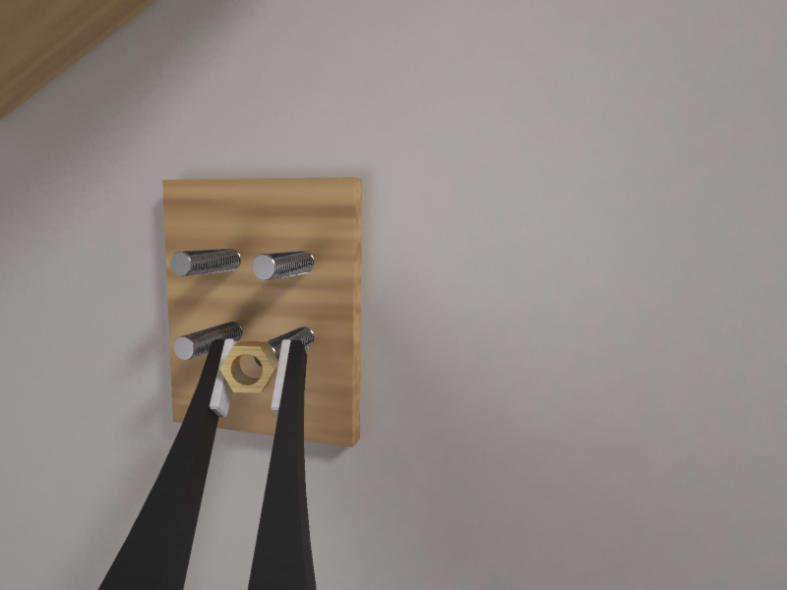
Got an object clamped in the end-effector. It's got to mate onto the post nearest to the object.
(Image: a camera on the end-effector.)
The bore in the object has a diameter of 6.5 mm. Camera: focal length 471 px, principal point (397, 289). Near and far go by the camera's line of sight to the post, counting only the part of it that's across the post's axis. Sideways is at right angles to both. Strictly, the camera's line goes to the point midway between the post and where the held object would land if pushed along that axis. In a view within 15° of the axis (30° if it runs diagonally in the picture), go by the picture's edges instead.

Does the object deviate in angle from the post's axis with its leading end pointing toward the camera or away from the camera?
away

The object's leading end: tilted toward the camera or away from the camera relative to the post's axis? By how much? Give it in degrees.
away, 13.2°

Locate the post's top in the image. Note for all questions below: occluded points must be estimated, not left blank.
(264, 356)

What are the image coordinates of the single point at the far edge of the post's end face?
(254, 361)

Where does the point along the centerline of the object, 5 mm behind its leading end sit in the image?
(246, 369)

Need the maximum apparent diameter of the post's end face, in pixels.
26 px

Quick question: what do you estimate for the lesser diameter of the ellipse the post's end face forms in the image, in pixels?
22 px

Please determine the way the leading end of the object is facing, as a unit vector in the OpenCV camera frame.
[0.02, -0.10, 0.99]

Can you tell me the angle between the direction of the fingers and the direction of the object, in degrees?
51.5°

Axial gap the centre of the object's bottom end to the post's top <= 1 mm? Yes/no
no

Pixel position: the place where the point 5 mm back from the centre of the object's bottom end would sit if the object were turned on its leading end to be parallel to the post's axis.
(241, 369)

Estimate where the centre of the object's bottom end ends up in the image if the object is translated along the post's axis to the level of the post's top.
(266, 357)
